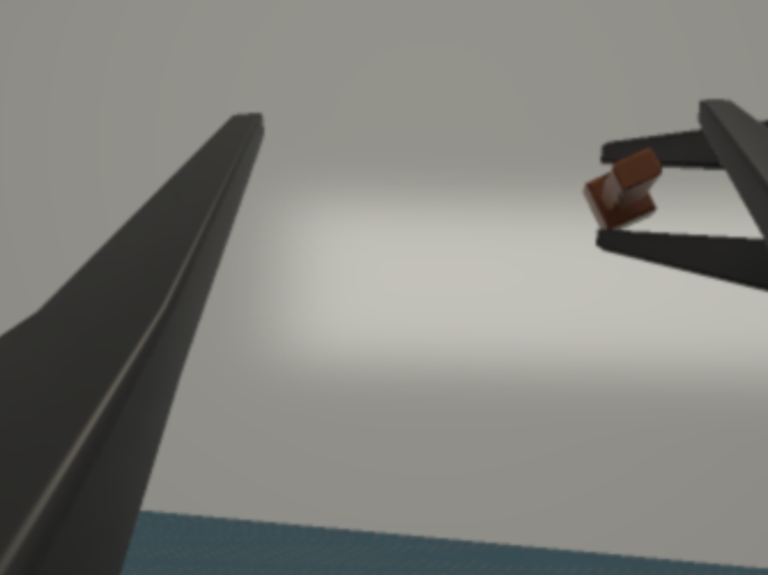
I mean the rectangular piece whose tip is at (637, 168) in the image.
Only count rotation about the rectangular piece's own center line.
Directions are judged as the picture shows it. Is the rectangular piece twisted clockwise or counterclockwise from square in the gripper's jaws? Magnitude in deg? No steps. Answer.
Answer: 29° counterclockwise

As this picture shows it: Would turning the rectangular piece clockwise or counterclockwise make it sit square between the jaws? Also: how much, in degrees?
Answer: 29° clockwise

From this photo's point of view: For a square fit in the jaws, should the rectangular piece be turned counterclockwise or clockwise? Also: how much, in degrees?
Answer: 29° clockwise
